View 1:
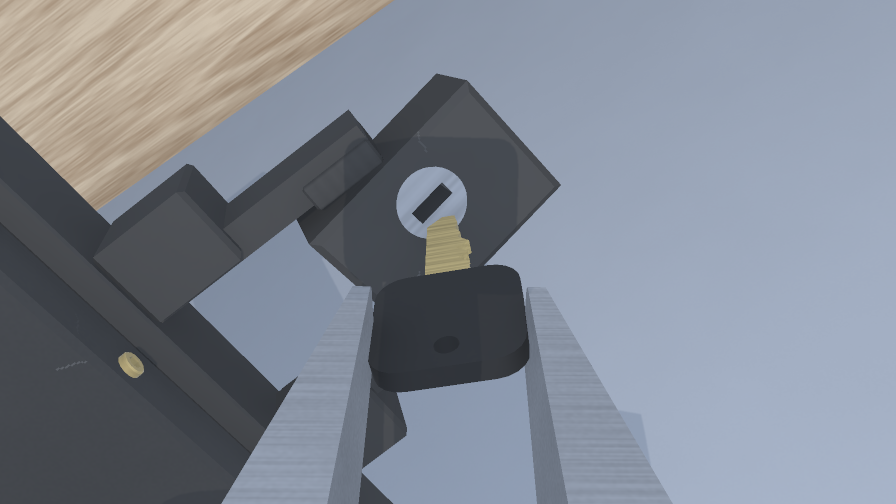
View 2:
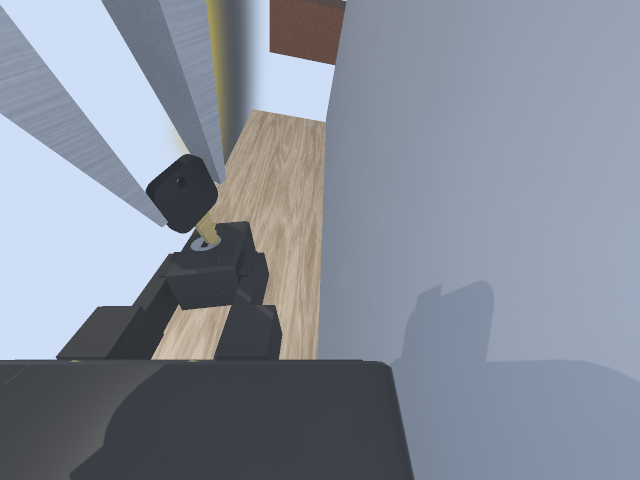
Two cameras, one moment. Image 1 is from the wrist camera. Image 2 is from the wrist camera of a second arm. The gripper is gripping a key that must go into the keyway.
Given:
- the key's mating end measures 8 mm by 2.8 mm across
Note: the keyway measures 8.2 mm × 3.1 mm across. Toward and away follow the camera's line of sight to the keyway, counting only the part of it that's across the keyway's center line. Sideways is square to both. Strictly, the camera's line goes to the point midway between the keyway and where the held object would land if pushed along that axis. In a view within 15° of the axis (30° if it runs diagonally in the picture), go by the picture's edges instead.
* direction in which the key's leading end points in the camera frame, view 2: [-0.01, 0.55, 0.84]
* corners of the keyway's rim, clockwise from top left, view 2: (205, 238), (211, 237), (206, 247), (200, 247)
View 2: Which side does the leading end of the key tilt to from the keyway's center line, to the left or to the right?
right
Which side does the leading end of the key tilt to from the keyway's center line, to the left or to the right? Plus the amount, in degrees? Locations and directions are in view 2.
right, 9°
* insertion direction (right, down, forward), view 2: [0.04, 0.83, 0.55]
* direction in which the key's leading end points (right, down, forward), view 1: [0.00, -0.54, 0.84]
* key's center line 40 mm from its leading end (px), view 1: (448, 358)
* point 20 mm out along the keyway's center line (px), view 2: (192, 205)
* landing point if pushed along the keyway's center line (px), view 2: (216, 242)
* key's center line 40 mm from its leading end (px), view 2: (176, 178)
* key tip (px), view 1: (449, 222)
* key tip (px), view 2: (215, 240)
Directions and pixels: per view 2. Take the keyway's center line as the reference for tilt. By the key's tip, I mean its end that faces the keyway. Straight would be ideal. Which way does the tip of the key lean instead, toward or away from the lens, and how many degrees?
Away from the lens, 22°
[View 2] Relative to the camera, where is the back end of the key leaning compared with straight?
Toward the camera
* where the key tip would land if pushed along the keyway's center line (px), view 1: (448, 221)
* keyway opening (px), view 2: (206, 242)
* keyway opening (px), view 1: (432, 203)
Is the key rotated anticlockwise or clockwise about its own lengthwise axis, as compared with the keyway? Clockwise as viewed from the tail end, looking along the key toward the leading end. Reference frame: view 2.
clockwise
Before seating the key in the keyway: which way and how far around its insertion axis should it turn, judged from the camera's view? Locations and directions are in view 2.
counterclockwise 30°
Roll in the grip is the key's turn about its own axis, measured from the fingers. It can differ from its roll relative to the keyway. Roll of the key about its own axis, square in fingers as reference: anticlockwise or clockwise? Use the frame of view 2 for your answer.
anticlockwise
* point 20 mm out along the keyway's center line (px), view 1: (464, 228)
